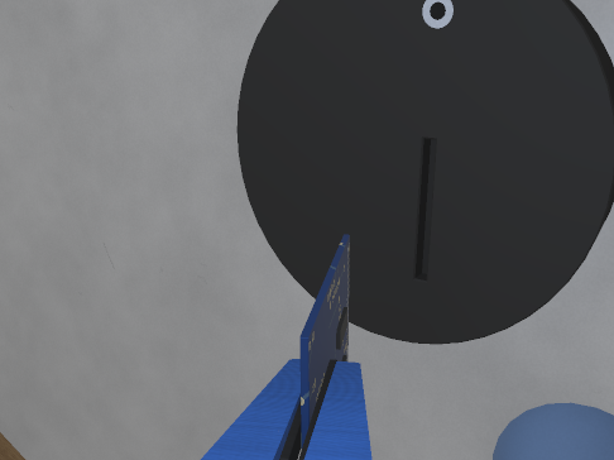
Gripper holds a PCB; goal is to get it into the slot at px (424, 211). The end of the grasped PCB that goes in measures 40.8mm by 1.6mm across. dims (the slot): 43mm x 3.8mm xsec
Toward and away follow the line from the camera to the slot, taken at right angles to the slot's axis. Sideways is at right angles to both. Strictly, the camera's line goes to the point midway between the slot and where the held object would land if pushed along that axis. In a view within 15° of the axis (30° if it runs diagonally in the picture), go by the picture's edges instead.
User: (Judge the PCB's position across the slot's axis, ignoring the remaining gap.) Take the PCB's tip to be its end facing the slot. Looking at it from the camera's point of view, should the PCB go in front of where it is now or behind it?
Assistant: front

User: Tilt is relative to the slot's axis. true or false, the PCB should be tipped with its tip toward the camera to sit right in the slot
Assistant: true

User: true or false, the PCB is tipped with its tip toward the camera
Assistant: false

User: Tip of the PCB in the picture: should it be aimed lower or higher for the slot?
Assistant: lower

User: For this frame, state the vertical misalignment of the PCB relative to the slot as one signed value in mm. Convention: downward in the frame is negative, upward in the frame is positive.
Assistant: -10.7 mm
